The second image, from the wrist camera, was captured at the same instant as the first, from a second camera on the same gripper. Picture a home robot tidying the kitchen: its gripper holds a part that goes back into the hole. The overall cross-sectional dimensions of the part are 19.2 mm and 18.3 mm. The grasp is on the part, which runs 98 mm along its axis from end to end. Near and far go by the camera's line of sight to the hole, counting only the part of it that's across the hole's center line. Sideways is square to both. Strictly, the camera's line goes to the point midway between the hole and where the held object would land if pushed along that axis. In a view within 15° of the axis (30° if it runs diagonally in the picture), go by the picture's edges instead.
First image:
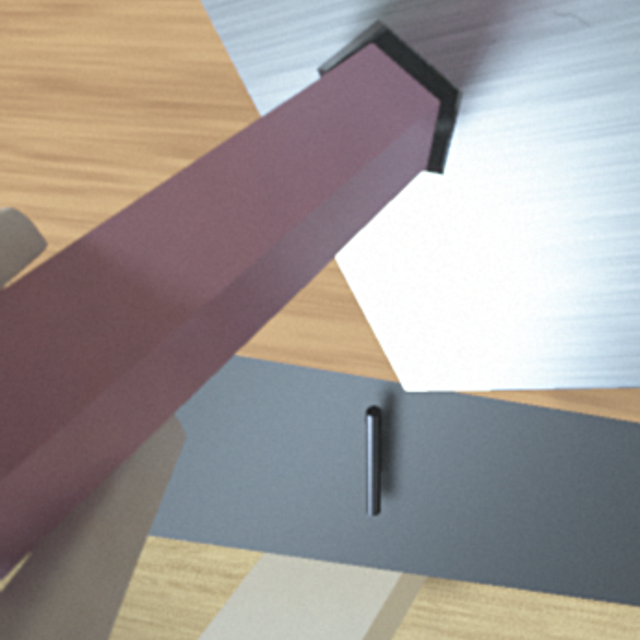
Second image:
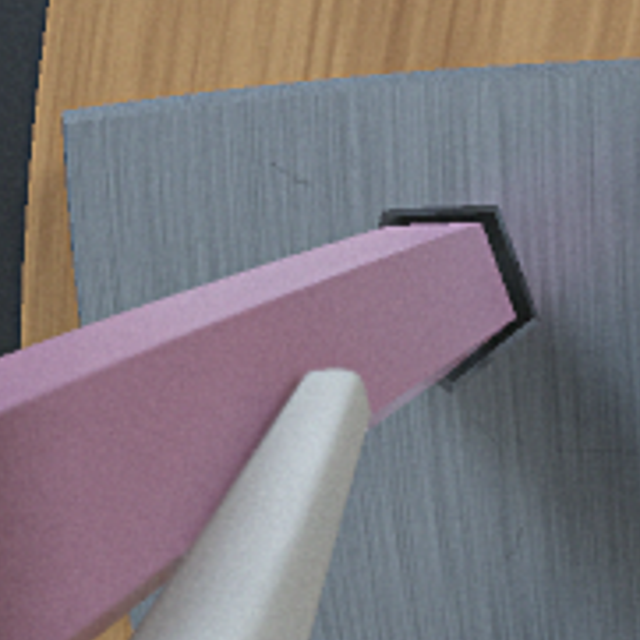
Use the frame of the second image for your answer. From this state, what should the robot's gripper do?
It's lined up and straight, so guide it straight in.
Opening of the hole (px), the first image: [391, 106]
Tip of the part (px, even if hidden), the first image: [385, 110]
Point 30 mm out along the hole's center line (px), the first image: [273, 203]
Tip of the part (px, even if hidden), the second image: [440, 291]
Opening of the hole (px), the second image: [444, 291]
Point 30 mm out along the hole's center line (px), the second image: [343, 341]
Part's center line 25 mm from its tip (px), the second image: [359, 332]
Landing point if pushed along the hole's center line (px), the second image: [444, 290]
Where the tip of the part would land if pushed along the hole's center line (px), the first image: [390, 106]
